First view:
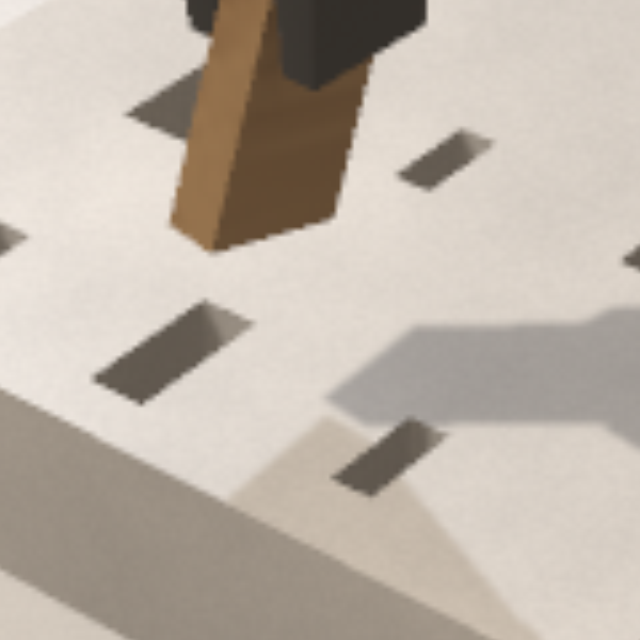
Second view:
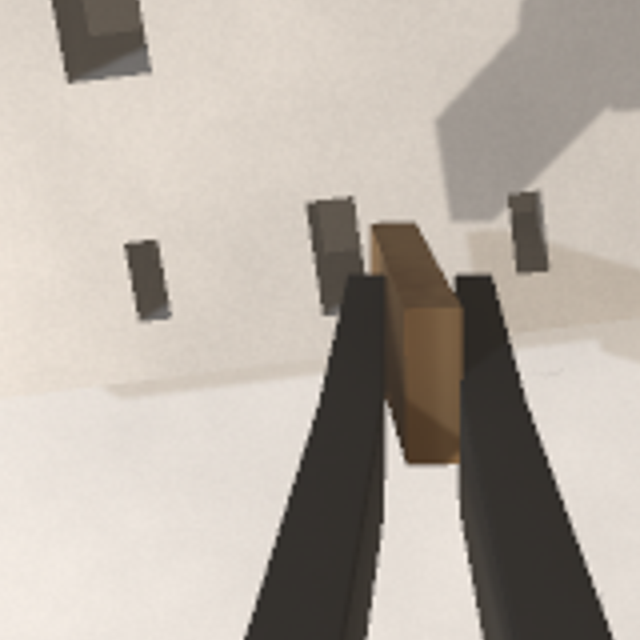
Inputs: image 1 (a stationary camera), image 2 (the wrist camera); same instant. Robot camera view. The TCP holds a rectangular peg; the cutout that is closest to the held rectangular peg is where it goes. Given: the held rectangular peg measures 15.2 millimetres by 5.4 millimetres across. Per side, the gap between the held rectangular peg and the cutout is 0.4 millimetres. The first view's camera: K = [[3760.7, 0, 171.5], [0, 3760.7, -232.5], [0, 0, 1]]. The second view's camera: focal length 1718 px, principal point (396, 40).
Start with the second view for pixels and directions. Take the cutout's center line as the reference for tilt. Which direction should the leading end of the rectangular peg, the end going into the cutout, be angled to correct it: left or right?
right

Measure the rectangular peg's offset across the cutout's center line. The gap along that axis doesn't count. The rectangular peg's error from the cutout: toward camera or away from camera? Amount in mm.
Toward camera, 3 mm.

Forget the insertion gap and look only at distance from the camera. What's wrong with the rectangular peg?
Too close to the camera.

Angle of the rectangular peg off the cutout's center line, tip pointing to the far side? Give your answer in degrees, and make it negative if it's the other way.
+12.3

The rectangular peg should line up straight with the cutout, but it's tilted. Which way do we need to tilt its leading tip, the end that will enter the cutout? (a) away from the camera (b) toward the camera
b

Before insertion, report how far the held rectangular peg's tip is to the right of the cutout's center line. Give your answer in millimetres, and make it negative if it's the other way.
+7

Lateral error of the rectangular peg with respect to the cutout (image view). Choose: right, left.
Right

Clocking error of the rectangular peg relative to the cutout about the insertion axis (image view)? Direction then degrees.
CW 7.2 deg
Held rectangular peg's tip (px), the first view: (252, 222)
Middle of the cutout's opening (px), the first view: (173, 351)
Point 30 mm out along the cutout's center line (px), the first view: (170, 62)
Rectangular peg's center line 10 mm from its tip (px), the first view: (275, 120)
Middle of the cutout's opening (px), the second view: (338, 257)
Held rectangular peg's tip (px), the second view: (393, 286)
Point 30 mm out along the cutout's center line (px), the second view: (336, 374)
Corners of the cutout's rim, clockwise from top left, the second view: (305, 202), (353, 196), (370, 310), (323, 316)
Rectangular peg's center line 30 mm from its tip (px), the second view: (422, 357)
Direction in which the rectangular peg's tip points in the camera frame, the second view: [-0.10, -0.10, 0.99]
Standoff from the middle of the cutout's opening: 15 mm
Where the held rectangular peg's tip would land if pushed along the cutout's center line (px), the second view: (390, 232)
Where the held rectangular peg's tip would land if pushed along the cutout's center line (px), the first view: (251, 367)
